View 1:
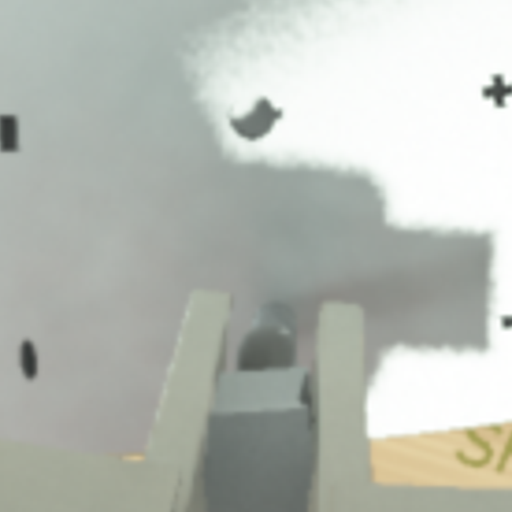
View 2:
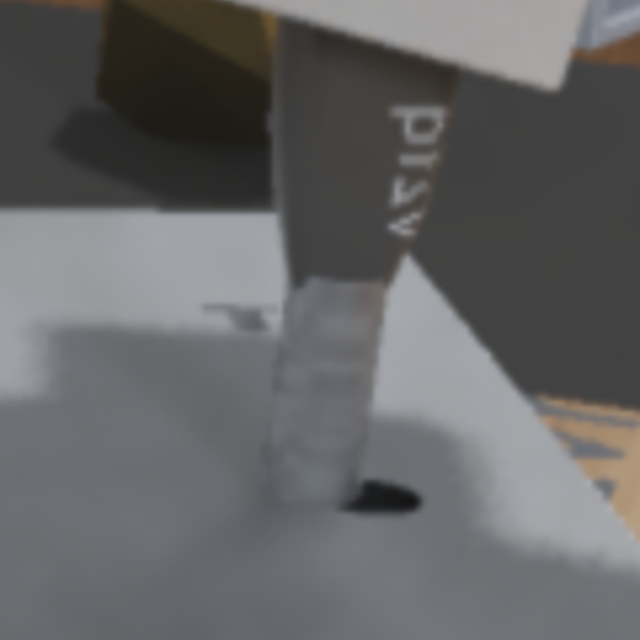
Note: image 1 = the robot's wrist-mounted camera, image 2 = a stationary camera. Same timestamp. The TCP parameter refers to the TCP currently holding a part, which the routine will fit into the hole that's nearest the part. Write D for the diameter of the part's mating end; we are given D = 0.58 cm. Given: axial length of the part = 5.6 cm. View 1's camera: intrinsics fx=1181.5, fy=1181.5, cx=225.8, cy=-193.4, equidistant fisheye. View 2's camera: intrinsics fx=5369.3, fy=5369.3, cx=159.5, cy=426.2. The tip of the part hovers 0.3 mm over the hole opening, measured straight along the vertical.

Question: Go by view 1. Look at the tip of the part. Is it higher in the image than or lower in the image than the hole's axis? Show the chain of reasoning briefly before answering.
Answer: Tip at (274, 322), hole at (272, 347)
Gap along the axis ≈ 0.3 mm
Pushed straight in, it lands at (274, 322)
Its miss has a component of 25.4 px toward the top of the picture
Scale that way ≈ 7.14 px/mm
Offset = 25.4 / 7.14 = 3.6 mm
Answer: Higher
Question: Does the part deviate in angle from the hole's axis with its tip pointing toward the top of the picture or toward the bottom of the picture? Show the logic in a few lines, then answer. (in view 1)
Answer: Tip at (274, 322)
50 mm back along its center line: (261, 449)
If it were straight, that would be at (270, 432)
The difference has a component of 17.3 px toward the bottom of the picture
At about 9.98 px/mm, that's 17.3 / 9.98 = 1.7 mm
Its back end leans asin(1.7 / 50) = 2° that way, so its tip points toward the top of the picture
Answer: Up
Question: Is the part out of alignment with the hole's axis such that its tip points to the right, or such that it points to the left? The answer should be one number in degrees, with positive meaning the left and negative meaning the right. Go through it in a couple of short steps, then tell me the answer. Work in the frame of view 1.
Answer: Tip at (274, 322)
50 mm back along its center line: (261, 449)
If it were straight, that would be at (270, 432)
The difference has a component of 9.9 px to the left
At about 11.0 px/mm, that's 9.9 / 11.0 = 0.9 mm
Its back end leans asin(0.9 / 50) = 1° that way, so its tip points to the right
Answer: -1
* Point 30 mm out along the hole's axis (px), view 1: (270, 408)
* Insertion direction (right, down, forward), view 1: [0.05, 0.22, 0.97]
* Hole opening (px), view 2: (370, 497)
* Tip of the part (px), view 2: (309, 489)
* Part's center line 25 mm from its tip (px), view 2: (365, 74)
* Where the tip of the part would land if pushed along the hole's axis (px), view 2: (309, 493)
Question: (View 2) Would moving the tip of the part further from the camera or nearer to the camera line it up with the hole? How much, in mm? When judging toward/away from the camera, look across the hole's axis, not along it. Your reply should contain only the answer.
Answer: Further, 0.4 mm
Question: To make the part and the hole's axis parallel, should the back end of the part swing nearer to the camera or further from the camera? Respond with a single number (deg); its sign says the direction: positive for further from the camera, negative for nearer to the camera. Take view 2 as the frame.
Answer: 1
